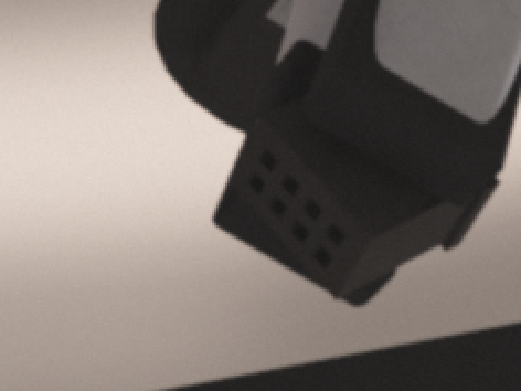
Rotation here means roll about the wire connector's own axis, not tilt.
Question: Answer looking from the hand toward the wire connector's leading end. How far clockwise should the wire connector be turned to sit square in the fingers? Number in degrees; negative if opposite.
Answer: -10

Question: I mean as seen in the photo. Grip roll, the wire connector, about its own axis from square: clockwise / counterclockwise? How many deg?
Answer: counterclockwise, 10 deg

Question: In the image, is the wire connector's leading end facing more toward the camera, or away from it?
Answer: toward
